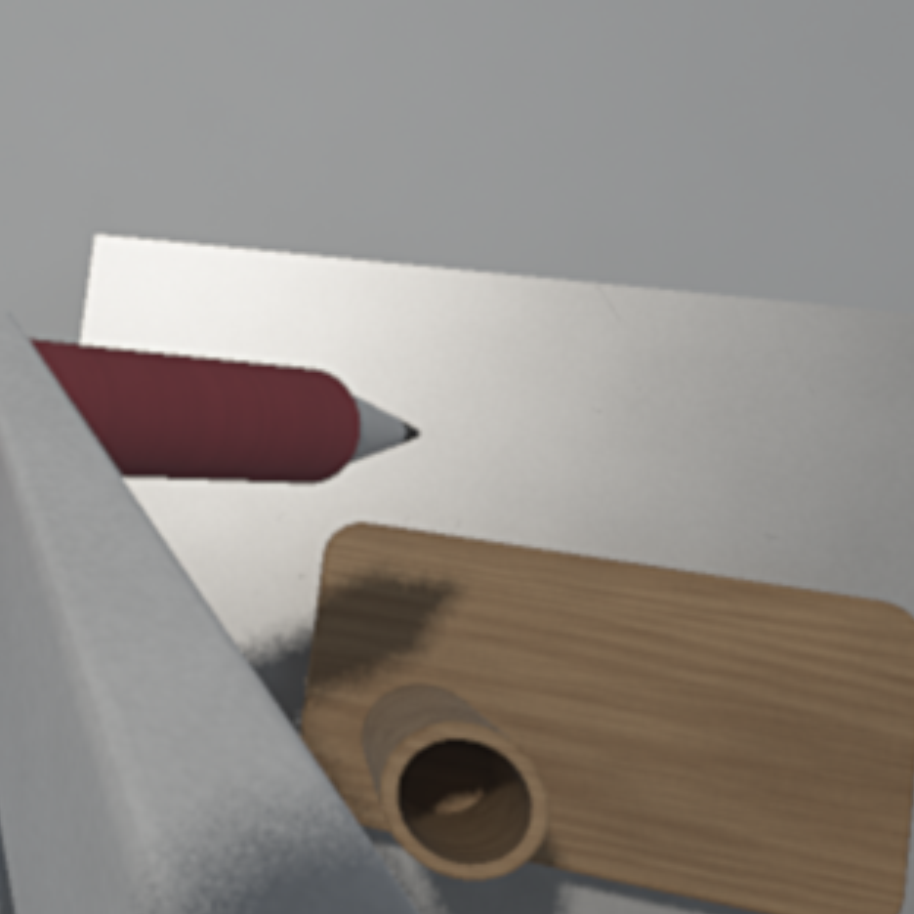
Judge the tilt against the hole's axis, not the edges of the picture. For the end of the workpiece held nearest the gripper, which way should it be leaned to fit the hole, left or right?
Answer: right
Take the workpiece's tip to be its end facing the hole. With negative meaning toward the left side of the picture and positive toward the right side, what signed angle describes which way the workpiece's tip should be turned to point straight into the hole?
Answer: -34.9°
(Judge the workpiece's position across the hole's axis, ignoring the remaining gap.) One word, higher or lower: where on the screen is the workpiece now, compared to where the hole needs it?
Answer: higher
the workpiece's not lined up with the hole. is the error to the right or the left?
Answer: to the left
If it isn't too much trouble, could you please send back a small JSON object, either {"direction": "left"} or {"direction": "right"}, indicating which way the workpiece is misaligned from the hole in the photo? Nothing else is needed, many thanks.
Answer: {"direction": "left"}
